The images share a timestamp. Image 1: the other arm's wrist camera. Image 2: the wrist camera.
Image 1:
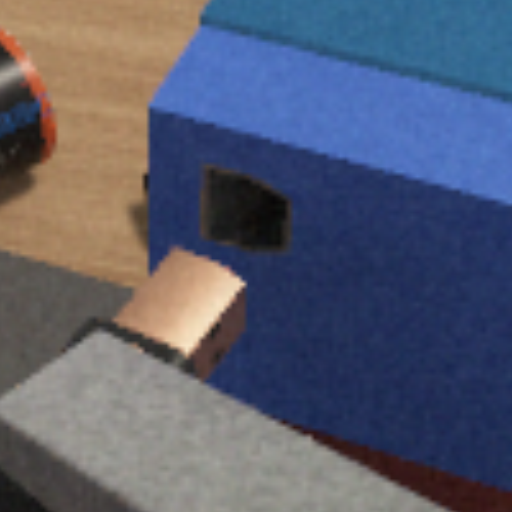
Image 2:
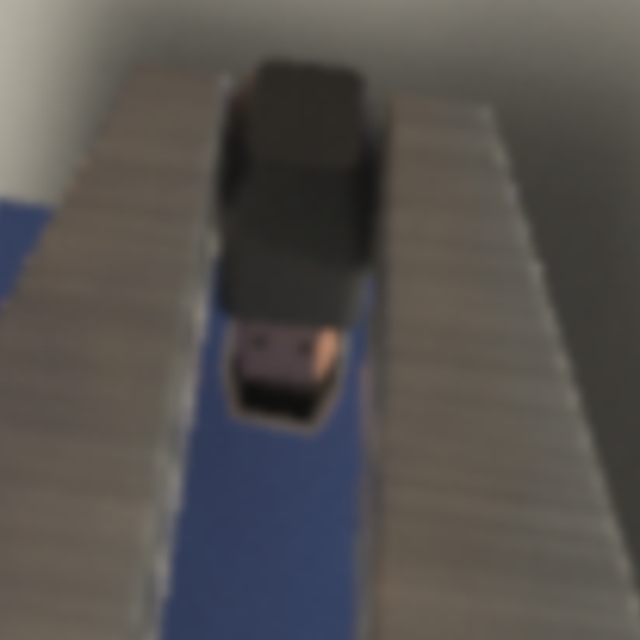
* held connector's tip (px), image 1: [212, 290]
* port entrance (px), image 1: [245, 212]
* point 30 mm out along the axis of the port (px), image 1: [120, 430]
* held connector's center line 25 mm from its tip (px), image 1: [66, 472]
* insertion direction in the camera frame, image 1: [0.44, -0.56, 0.70]
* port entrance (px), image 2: [282, 370]
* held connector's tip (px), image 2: [284, 335]
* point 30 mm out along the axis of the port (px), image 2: [304, 233]
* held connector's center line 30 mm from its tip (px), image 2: [305, 125]
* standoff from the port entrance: 11 mm
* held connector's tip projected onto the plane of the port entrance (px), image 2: [277, 379]
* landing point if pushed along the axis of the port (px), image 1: [253, 217]

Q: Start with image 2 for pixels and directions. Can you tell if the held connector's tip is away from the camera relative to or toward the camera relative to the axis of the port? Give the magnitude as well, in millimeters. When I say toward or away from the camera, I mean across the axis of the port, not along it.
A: toward, 1 mm

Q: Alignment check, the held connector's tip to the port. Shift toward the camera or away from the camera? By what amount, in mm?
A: away, 1 mm

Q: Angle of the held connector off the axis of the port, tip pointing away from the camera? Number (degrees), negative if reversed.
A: -8

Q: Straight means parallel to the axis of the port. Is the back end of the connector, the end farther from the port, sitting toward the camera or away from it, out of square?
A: Away from it

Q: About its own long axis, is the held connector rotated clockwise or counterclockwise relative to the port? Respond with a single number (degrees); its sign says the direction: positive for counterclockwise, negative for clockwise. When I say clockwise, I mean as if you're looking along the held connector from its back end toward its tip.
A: 3

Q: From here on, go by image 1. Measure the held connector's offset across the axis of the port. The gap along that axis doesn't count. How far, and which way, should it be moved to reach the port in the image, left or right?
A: 1 mm left

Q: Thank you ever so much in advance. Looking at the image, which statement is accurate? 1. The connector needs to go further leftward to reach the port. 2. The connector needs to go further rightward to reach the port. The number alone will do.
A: 1
